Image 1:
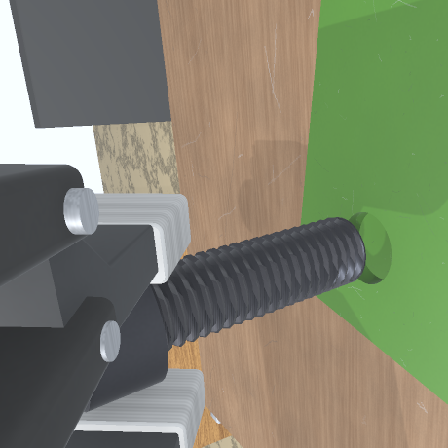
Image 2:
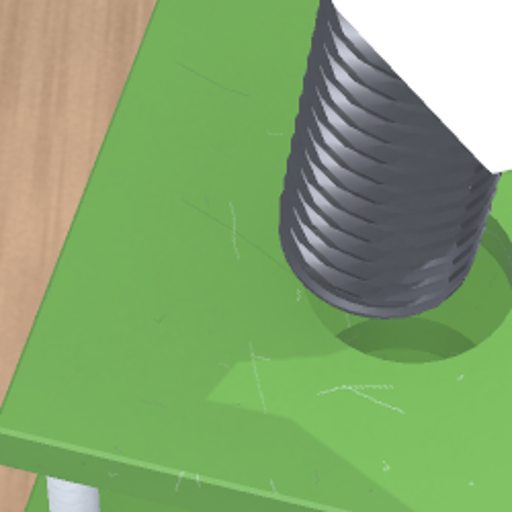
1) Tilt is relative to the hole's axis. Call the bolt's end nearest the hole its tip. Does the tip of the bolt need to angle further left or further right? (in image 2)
Further right
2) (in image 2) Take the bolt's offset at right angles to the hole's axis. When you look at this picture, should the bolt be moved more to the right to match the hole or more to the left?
right
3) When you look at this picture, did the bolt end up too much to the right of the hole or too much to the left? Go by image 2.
left
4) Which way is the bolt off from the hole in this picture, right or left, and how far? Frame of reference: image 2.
Left, 3 mm
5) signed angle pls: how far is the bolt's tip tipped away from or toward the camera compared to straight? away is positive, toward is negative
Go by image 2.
+2°
